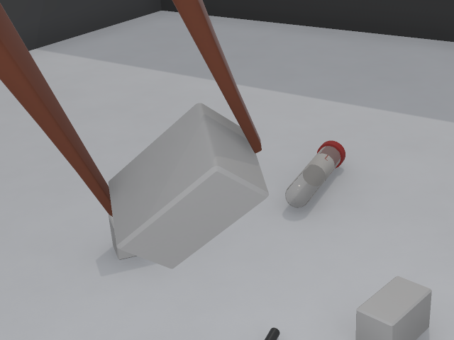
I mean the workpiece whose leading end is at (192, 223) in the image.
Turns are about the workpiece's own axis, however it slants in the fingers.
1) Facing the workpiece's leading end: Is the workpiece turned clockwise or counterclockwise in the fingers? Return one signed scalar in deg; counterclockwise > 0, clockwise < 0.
20
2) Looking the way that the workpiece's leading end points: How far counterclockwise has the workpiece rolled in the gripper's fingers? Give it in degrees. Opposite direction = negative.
-20
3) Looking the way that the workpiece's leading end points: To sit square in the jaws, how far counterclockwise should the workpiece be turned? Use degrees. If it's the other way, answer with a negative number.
20
